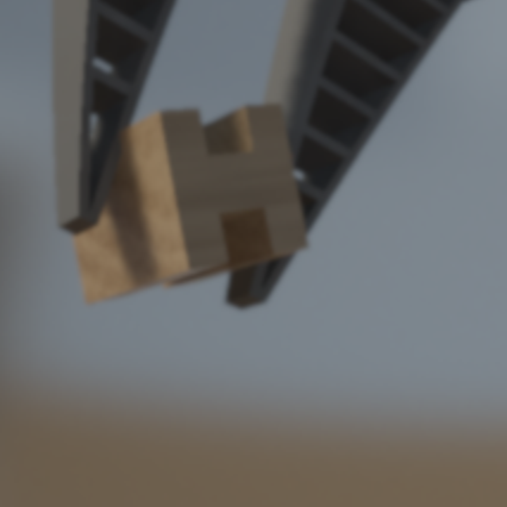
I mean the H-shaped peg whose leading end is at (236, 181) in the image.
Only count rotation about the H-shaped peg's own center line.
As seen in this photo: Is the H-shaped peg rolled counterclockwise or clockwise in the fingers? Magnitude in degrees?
counterclockwise, 30 degrees
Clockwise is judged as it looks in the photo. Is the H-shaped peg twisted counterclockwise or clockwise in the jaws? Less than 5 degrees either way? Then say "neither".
counterclockwise
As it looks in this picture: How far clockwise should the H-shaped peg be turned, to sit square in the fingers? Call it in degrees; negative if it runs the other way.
30
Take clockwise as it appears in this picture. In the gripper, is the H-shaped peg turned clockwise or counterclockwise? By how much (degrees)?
counterclockwise, 30 degrees
